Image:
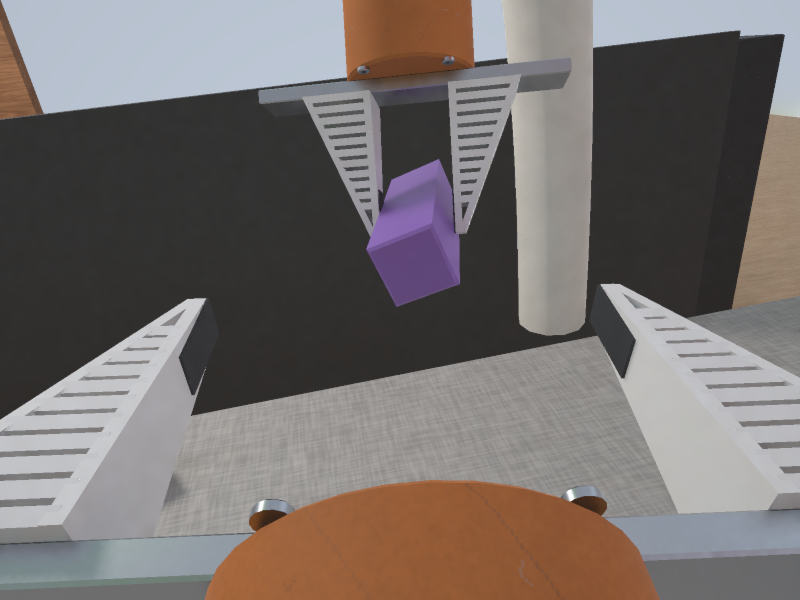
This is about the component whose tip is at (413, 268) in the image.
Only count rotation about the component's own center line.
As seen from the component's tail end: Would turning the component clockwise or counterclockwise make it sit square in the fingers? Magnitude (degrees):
19° counterclockwise
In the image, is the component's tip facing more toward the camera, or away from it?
toward
